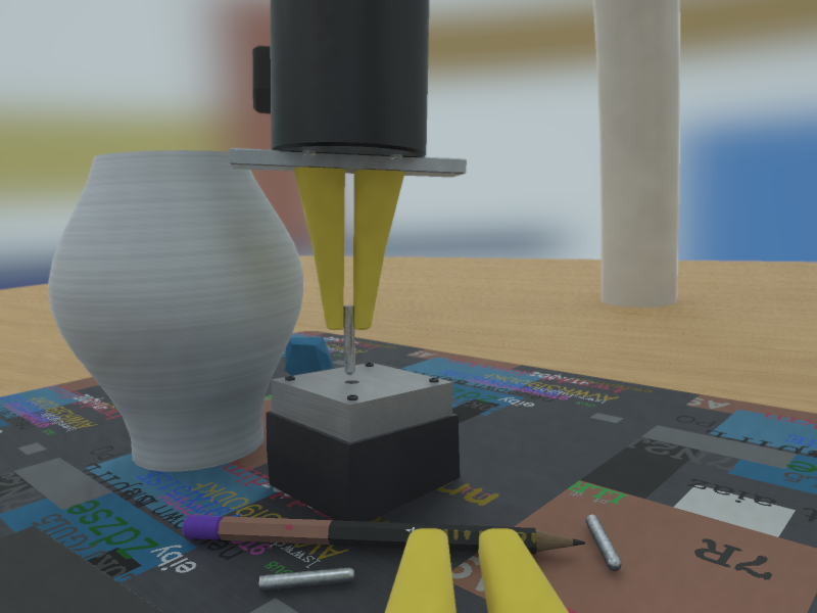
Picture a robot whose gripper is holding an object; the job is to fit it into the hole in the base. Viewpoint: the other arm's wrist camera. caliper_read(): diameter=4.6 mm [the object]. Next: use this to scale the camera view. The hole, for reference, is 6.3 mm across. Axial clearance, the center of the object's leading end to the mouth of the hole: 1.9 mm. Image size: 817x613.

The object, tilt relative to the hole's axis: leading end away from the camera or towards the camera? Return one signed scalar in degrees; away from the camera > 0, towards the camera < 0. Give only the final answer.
0.1
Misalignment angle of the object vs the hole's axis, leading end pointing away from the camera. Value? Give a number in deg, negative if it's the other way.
0.1
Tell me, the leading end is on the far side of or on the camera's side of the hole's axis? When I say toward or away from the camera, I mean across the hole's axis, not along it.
far side
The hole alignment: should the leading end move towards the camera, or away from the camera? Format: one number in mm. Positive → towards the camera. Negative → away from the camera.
4
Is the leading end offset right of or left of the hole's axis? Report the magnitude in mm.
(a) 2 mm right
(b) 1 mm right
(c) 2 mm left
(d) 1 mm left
d
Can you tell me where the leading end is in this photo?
[350, 375]
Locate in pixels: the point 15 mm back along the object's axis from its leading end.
[349, 339]
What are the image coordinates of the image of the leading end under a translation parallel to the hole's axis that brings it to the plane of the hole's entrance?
[350, 379]
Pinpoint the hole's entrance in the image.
[351, 382]
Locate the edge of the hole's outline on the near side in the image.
[351, 383]
